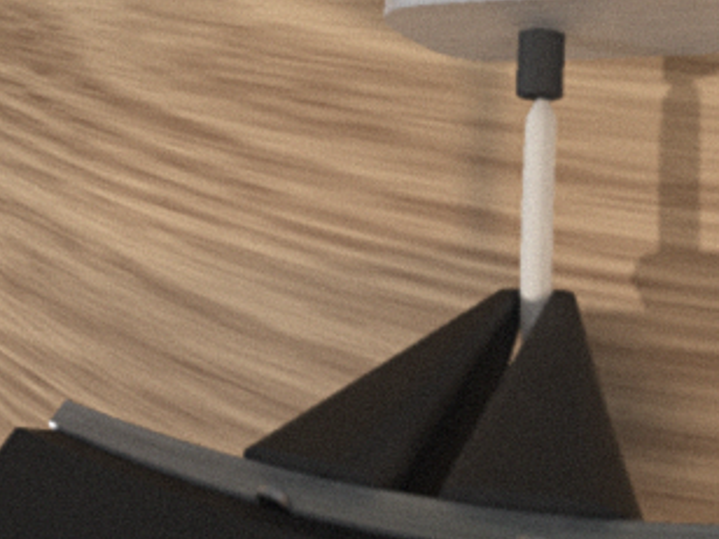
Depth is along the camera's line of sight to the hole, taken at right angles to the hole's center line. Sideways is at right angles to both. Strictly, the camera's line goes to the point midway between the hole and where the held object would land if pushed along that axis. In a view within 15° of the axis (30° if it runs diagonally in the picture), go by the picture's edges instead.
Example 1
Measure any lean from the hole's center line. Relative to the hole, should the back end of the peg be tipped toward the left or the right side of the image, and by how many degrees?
Toward the right side, 1.7 degrees

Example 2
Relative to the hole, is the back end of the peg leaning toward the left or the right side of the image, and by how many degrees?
Toward the left side, 1.7 degrees

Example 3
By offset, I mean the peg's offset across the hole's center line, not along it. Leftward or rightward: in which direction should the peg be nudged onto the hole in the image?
Leftward

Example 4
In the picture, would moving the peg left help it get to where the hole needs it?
Yes

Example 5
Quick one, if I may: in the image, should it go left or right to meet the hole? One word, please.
left
